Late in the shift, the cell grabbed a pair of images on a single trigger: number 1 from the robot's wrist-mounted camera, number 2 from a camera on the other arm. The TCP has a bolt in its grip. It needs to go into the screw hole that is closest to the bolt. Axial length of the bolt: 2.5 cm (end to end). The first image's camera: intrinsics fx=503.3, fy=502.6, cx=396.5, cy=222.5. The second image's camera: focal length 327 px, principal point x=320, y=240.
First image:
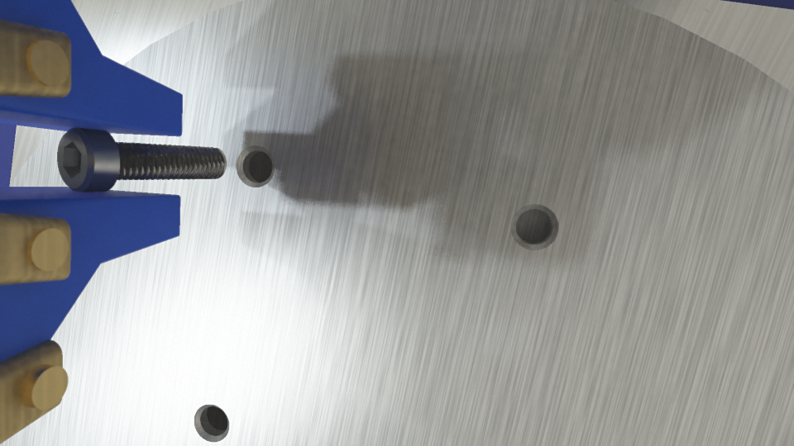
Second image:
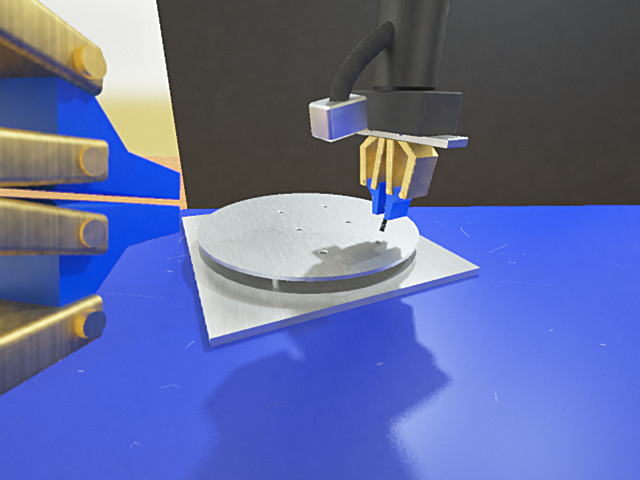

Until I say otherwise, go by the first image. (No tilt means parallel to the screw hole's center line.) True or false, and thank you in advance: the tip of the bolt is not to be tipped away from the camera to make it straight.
False
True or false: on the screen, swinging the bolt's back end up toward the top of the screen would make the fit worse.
False
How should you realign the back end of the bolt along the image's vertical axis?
Tilt it up
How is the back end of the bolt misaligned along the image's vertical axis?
Tilted down
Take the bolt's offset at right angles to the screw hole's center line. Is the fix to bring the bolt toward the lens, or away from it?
Toward the lens, 3 mm.
